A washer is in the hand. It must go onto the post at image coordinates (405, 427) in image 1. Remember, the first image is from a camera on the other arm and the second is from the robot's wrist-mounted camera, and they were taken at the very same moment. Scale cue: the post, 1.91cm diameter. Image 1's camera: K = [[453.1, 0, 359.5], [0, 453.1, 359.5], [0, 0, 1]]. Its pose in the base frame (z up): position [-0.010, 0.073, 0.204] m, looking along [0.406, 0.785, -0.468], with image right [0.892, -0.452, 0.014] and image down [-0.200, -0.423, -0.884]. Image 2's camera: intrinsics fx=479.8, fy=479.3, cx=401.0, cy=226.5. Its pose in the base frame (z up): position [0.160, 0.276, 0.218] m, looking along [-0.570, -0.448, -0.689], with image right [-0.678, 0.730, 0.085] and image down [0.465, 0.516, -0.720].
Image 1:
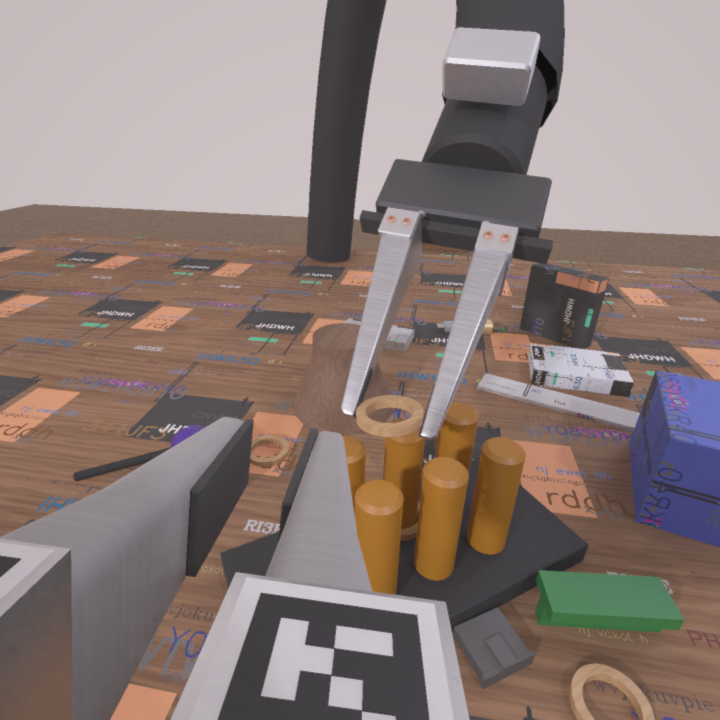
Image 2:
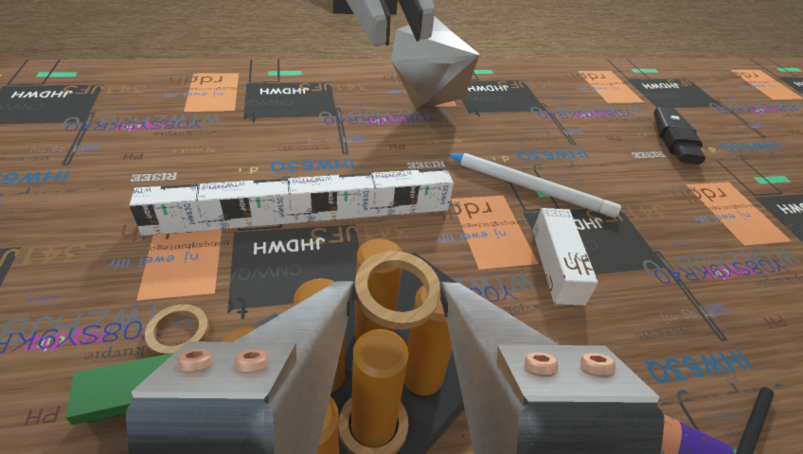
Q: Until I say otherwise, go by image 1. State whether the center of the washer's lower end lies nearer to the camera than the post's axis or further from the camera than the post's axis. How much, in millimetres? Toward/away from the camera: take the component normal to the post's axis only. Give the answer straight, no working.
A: Nearer, 13.2 mm

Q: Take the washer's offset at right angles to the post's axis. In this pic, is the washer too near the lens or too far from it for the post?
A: Too near

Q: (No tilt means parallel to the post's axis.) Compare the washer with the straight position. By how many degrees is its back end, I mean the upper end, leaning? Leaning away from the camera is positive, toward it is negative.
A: +5°

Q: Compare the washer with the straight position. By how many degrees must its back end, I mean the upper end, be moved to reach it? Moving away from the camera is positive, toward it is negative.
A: -5°

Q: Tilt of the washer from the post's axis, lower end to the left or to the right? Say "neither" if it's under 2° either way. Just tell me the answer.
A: Right

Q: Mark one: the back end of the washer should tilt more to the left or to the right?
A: right
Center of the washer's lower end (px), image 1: [389, 419]
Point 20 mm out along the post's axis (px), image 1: [408, 391]
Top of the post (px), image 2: [381, 349]
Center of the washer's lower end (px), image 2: [396, 292]
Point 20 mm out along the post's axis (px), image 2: [384, 314]
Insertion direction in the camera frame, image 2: [-0.09, 0.72, 0.69]
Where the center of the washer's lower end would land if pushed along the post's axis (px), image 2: [393, 314]
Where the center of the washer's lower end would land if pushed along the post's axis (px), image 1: [388, 443]

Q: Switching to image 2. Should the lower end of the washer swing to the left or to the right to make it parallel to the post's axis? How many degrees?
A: Right, 5°
